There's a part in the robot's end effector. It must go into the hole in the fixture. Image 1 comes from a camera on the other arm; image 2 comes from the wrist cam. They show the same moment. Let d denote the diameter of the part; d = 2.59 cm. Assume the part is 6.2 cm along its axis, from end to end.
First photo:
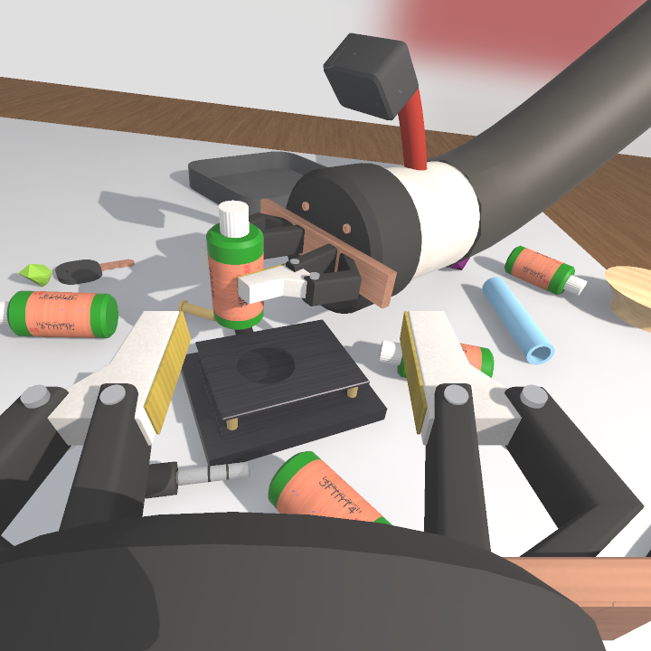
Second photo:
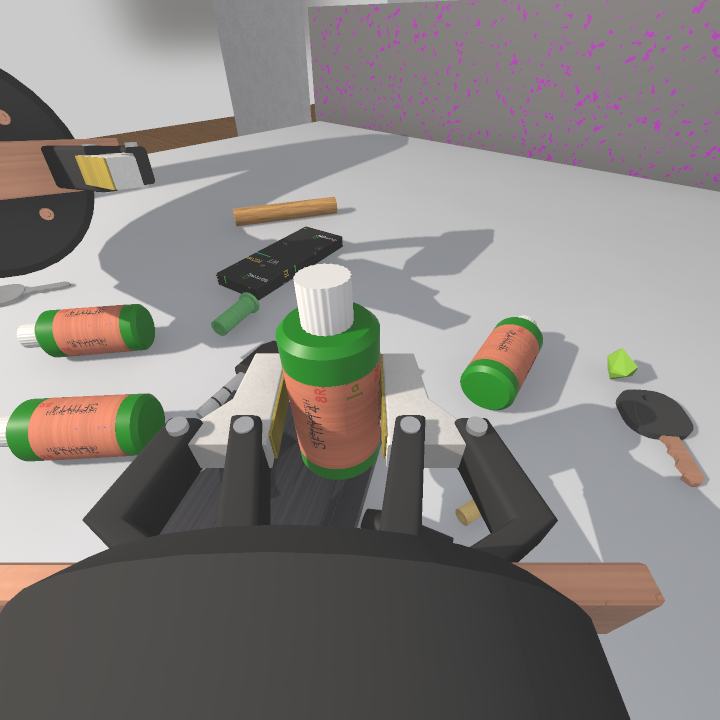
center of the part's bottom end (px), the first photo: x=239, y=316
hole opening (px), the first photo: x=266, y=363
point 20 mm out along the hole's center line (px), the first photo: x=267, y=331
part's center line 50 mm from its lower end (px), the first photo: x=234, y=231
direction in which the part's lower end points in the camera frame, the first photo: [-0.09, 0.77, 0.63]
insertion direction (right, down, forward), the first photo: [-0.11, 0.81, 0.58]
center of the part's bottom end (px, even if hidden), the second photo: x=341, y=449
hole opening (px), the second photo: x=262, y=462
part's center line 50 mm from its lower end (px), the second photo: x=327, y=320
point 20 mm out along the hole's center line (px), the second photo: x=250, y=427
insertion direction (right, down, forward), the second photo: [0.00, 0.73, 0.68]
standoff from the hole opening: 11.2 mm
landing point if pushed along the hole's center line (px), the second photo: x=342, y=467
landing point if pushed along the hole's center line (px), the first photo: x=239, y=333
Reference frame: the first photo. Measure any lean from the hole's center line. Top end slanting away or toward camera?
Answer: toward
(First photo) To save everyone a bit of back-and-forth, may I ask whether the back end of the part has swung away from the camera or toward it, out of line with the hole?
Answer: Toward
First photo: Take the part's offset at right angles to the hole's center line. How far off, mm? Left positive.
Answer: 14.2 mm
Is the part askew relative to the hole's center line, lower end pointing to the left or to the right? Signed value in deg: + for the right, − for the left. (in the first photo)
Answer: 2
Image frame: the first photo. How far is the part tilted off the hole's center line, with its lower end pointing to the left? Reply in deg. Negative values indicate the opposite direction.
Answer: -2
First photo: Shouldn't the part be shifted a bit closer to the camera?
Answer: Yes
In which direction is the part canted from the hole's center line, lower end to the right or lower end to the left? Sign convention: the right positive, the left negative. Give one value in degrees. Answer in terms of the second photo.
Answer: 1
